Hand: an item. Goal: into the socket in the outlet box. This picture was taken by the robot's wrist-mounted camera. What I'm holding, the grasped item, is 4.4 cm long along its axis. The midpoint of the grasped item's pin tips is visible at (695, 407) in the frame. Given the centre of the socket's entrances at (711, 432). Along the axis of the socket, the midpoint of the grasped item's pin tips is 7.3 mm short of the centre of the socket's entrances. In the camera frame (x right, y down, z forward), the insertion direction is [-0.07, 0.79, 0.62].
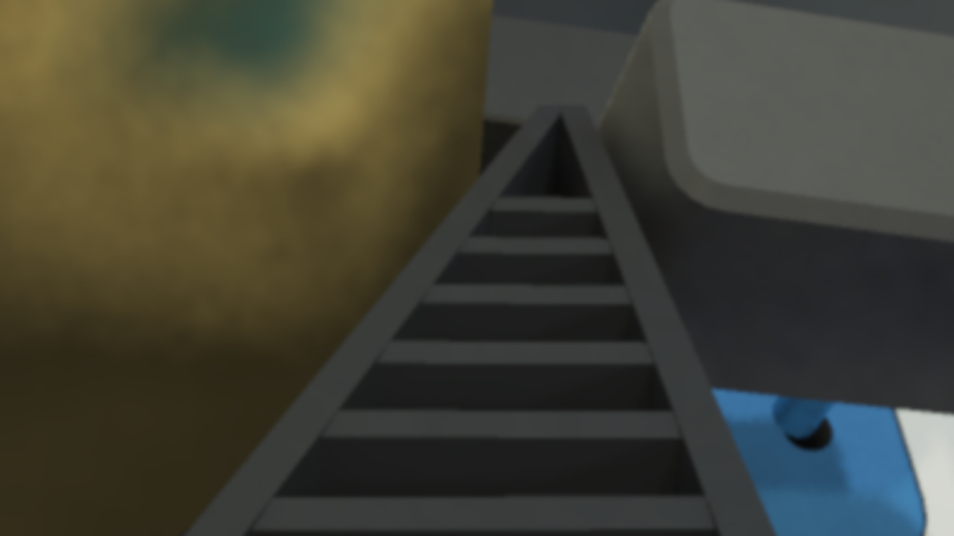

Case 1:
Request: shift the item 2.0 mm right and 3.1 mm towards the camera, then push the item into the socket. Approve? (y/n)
No. That move goes the wrong way. Swing the item's upper end 12° left, pivoting on its tip. Roll it 2° counterclockwise, as seen from its upper end. Shift the item 2.0 mm right and 3.1 mm away from the camera. Then guide it straight in.
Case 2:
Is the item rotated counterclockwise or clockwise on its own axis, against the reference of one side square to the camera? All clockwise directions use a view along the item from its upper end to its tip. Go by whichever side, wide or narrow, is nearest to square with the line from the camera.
counterclockwise
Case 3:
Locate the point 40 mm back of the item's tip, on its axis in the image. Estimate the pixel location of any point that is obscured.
(870, 141)
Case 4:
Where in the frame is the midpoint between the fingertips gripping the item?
(812, 207)
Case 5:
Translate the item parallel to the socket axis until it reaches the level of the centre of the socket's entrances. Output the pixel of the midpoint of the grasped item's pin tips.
(685, 453)
